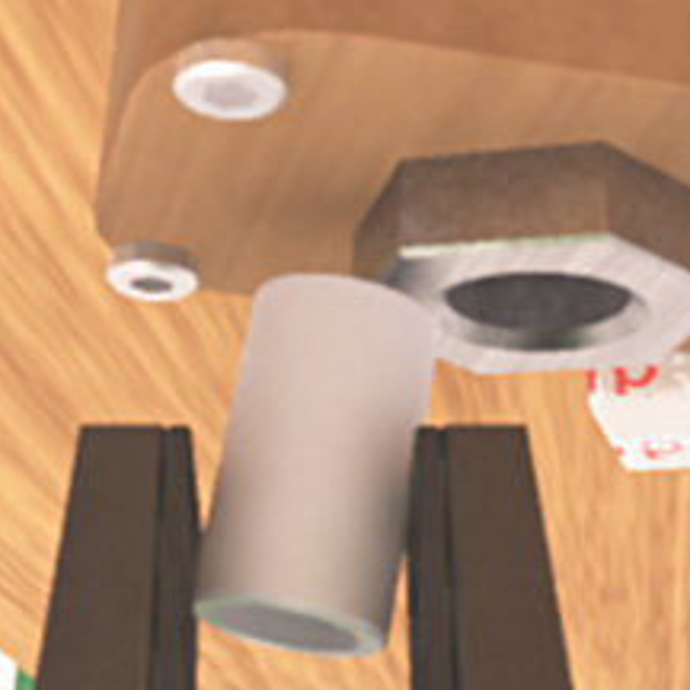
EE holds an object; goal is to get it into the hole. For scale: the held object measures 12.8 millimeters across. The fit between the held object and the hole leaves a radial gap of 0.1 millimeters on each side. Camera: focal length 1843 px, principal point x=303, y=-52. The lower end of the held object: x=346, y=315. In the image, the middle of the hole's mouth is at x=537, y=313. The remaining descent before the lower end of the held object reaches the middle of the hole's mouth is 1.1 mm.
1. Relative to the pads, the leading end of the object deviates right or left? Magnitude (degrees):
right, 11°
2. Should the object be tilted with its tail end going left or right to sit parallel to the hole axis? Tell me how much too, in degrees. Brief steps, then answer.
Leading end at x=346, y=315
20 mm back along its center line: x=290, y=611
If it were straight, that would be at x=334, y=618
The difference has a component of 44.3 px left
At about 15.91 px/mm, that's 44.3 / 15.91 = 2.8 mm
Its tail end leans asin(2.8 / 20) = 8° that way, so its leading end points right
=> right, 8°
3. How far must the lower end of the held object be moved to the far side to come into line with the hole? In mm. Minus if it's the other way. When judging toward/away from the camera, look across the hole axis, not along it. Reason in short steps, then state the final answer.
Leading end at x=346, y=315, hole at x=537, y=313
Gap along the axis ≈ 1.1 mm
Pushed straight in, it lands at x=347, y=301
Its miss has a component of 8.1 px to the near side
Scale that way ≈ 5.37 px/mm
Offset = 8.1 / 5.37 = 1.5 mm
=> 1.5
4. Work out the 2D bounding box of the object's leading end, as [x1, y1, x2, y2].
[255, 274, 438, 354]
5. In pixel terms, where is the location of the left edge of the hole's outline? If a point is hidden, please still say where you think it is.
x=443, y=311
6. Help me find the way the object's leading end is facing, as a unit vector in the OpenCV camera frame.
[0.19, -0.82, 0.54]
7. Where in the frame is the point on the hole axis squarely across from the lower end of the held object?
x=537, y=328
